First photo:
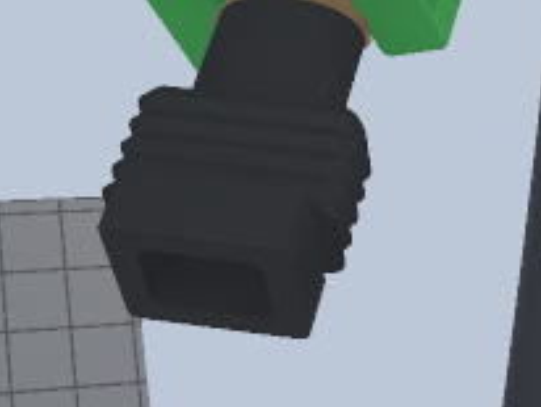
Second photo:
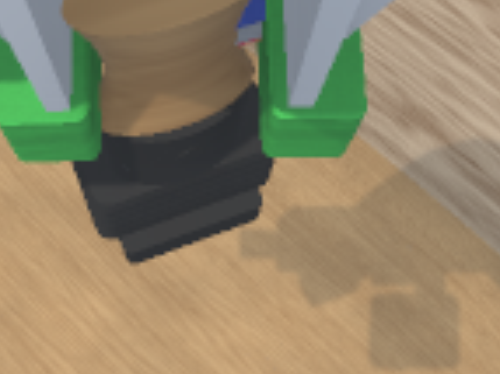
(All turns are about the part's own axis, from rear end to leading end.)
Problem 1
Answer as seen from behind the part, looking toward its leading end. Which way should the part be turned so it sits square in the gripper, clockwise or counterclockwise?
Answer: clockwise

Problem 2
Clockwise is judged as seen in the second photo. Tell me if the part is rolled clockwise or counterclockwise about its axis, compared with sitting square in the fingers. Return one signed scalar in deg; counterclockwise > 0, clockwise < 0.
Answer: +20

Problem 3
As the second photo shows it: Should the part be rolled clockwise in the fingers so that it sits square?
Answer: yes

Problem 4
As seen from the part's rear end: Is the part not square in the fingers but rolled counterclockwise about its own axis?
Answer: yes
